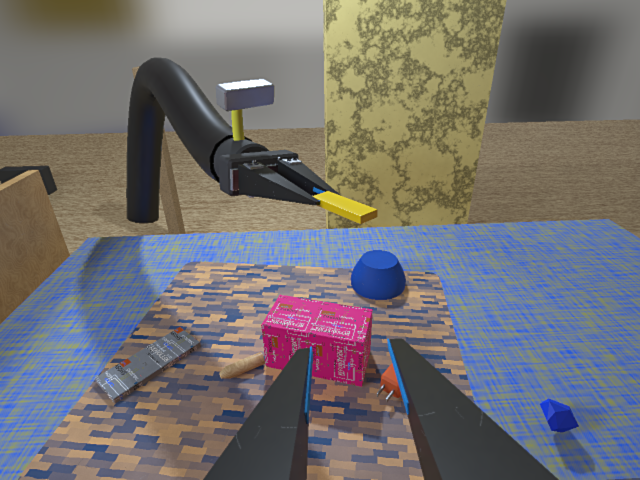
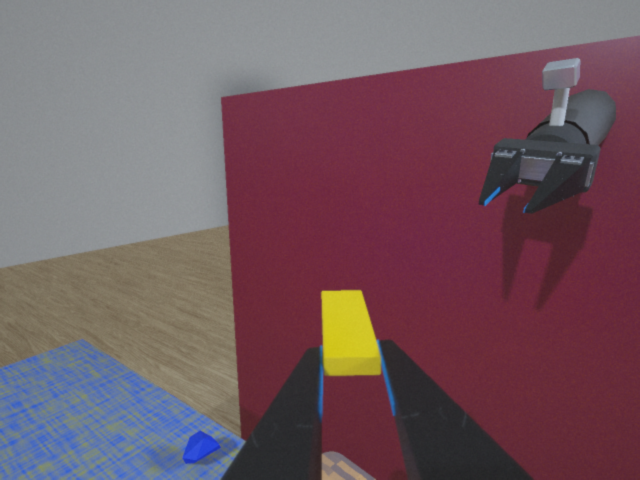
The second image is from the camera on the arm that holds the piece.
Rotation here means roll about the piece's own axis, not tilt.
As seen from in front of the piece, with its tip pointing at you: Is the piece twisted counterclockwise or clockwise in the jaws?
counterclockwise

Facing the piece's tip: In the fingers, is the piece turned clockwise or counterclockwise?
counterclockwise

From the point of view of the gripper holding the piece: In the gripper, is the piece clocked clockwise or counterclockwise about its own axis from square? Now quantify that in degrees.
clockwise, 6 deg

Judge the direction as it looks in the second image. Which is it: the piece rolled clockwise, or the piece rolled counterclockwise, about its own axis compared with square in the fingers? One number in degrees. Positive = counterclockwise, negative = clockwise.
-6
